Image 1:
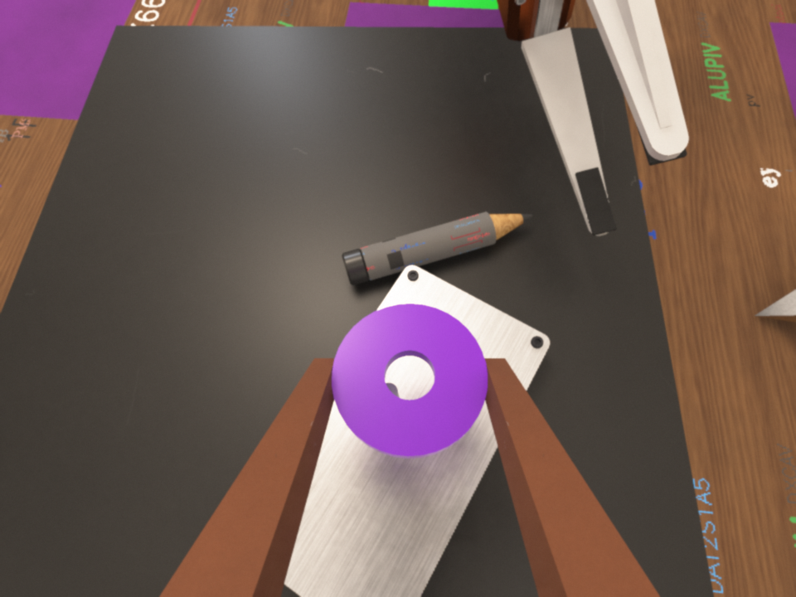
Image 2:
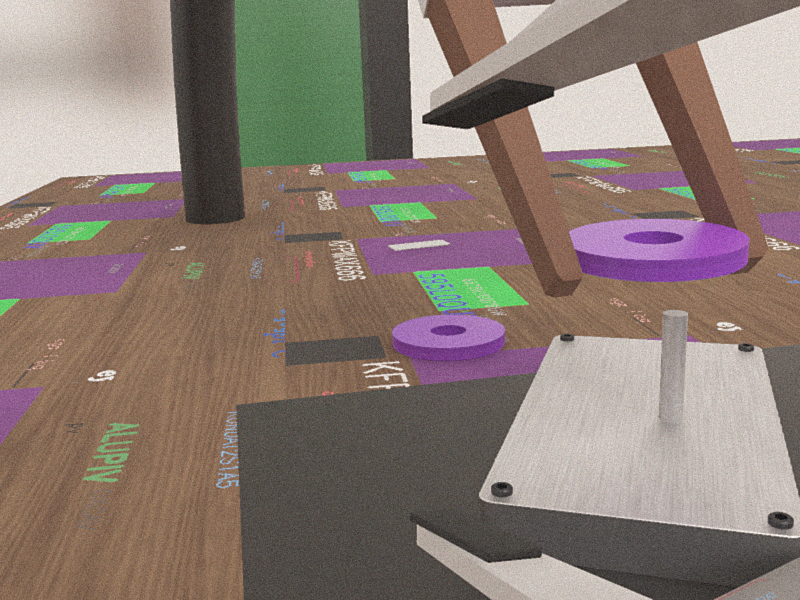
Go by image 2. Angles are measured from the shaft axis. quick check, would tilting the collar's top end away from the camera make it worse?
no
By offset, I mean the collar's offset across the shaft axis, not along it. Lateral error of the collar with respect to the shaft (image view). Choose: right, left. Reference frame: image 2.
Left
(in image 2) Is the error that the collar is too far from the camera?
No
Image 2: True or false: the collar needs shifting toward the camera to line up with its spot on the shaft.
False
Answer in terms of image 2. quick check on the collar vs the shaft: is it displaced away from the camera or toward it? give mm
toward the camera, 4 mm
